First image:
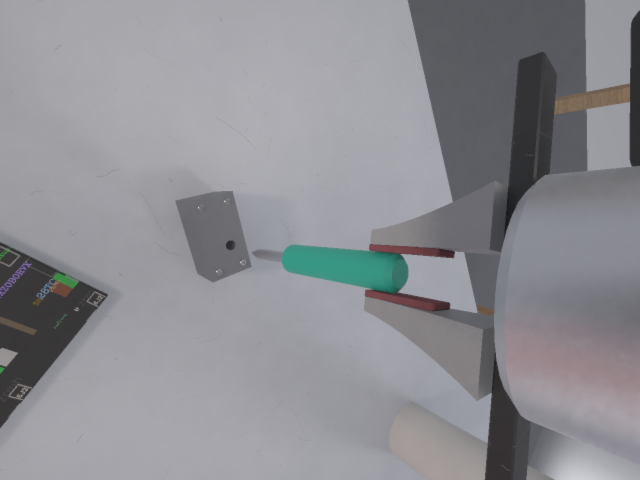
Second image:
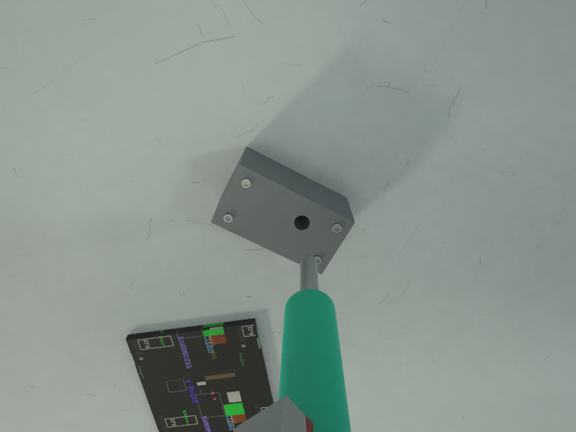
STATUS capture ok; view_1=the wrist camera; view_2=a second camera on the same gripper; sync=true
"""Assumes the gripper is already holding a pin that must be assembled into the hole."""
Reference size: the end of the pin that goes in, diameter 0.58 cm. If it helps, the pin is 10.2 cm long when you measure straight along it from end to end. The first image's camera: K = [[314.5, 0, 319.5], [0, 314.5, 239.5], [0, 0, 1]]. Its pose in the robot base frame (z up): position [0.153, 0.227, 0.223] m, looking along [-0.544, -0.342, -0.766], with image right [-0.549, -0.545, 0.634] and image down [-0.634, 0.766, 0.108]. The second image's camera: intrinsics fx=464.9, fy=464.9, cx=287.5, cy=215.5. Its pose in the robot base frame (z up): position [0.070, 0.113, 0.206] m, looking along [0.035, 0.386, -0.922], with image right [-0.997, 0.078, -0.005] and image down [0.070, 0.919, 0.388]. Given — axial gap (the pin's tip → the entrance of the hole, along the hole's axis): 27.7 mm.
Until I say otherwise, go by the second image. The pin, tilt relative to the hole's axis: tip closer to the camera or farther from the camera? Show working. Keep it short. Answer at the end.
Tip at (308, 253)
50 mm back along its center line: (310, 331)
If it were straight, that would be at (315, 342)
The difference has a component of 11.6 px closer to the camera
At about 3.18 px/mm, that's 11.6 / 3.18 = 3.6 mm
Its back end leans asin(3.6 / 50) = 4° that way, so its tip points farther from the camera
=> Farther
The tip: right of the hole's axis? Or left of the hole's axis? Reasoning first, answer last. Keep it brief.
Tip at (308, 253), hole at (301, 222)
Gap along the axis ≈ 27.7 mm
Pushed straight in, it lands at (305, 222)
Its miss has a component of 4.0 px right
Scale that way ≈ 2.42 px/mm
Offset = 4.0 / 2.42 = 1.7 mm
=> Right
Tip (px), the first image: (252, 252)
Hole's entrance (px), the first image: (230, 245)
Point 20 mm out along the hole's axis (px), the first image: (244, 249)
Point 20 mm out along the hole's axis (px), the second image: (303, 244)
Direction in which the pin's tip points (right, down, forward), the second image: [0.03, -0.32, 0.95]
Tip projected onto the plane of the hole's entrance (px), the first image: (232, 246)
